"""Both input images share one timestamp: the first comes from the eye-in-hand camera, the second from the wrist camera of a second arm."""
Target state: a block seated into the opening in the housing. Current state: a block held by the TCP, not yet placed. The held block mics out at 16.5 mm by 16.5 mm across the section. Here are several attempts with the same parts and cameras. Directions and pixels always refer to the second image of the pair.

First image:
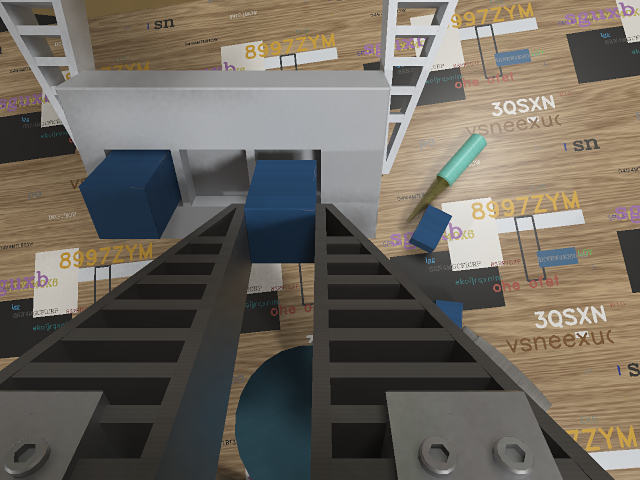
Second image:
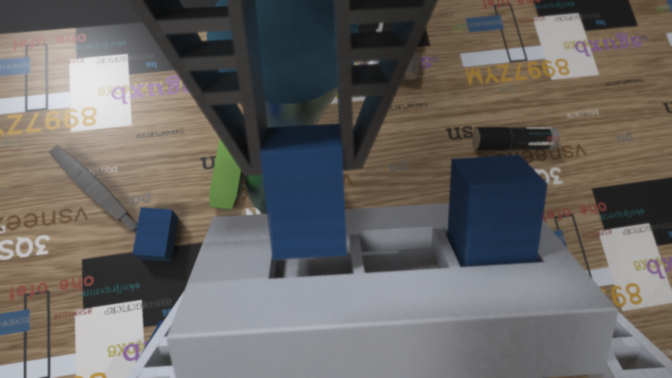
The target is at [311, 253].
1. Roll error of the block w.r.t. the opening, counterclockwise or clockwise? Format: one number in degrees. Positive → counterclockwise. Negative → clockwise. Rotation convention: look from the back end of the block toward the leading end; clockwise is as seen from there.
0.0

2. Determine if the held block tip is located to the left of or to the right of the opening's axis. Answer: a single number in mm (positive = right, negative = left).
0.0

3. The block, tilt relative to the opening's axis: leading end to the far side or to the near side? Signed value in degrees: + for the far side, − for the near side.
0.0

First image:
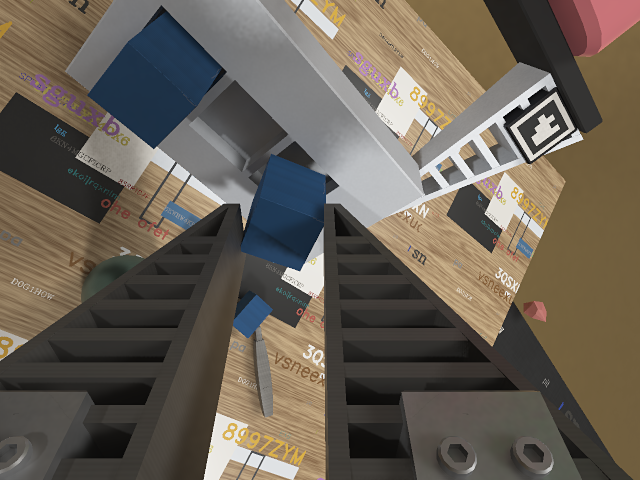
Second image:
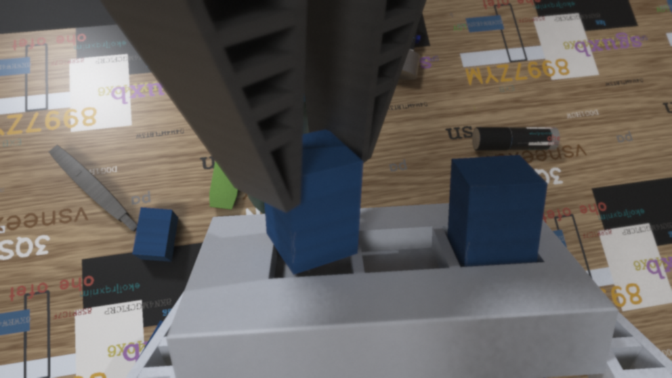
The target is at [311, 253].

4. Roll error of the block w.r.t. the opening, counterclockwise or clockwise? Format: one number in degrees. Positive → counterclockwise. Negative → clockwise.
25.4

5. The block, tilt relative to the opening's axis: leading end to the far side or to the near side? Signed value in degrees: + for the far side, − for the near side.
8.7

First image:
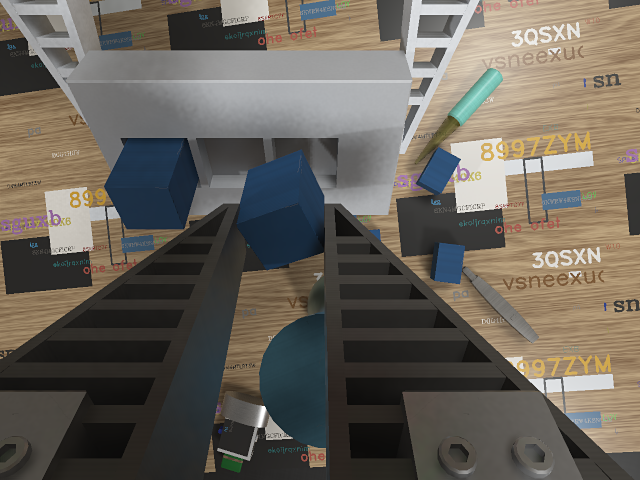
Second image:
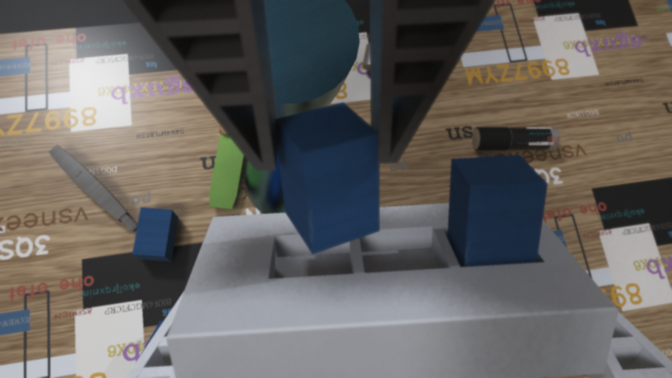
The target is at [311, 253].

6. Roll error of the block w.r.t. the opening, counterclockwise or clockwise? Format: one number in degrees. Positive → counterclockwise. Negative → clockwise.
22.6

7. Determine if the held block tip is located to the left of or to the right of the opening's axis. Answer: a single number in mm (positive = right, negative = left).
5.2

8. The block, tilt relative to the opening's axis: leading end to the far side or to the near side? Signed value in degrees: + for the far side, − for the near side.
9.9

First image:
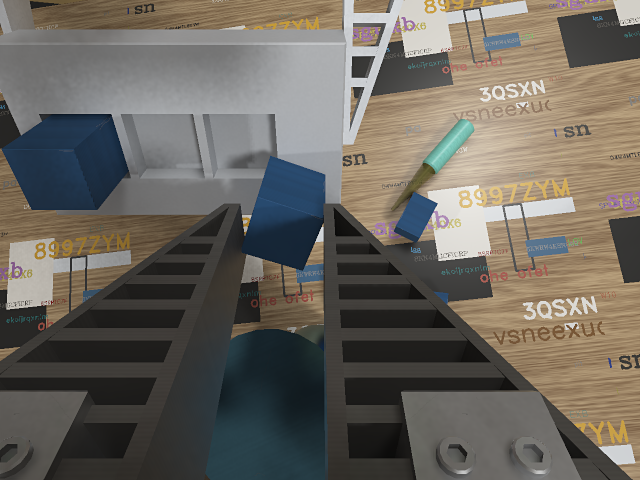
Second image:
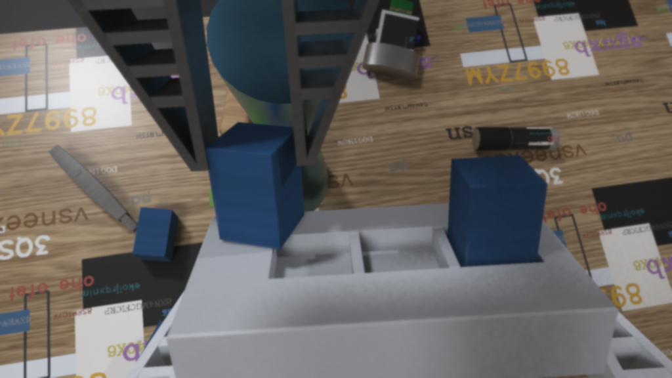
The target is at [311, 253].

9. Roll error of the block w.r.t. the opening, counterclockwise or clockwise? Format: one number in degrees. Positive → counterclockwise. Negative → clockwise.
-19.9

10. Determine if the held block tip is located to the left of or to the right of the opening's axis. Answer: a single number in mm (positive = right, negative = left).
-11.1

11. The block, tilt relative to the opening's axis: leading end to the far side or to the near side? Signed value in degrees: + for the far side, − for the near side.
3.9

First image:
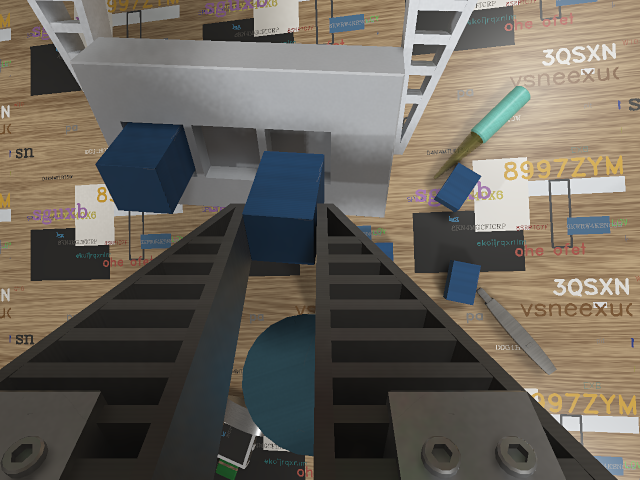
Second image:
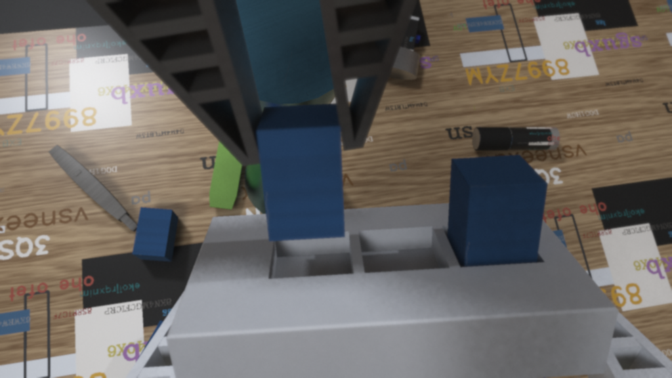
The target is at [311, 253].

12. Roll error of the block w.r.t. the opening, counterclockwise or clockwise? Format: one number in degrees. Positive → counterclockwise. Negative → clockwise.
0.0

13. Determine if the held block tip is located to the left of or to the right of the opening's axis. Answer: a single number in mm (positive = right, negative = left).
-0.3

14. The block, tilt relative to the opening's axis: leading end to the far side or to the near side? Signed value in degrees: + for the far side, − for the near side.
0.1

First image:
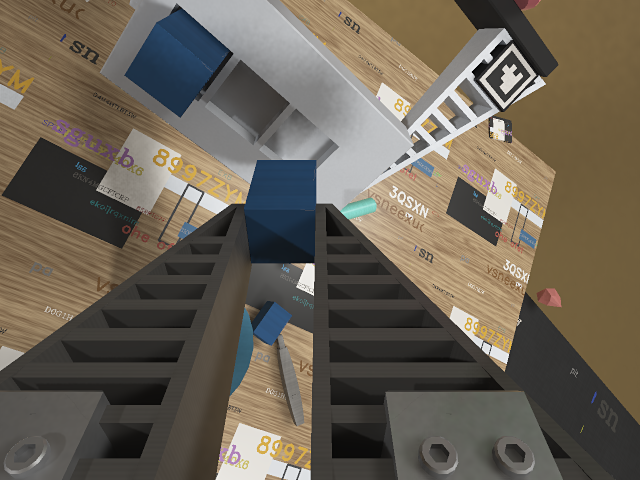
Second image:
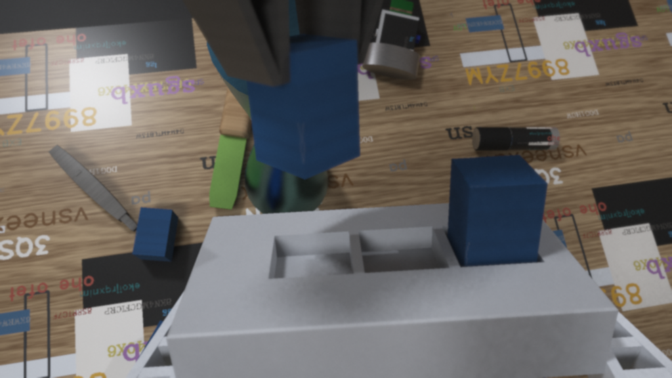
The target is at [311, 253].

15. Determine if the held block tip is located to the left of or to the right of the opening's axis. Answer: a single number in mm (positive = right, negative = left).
1.0

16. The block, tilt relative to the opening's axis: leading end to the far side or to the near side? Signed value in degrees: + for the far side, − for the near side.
0.0
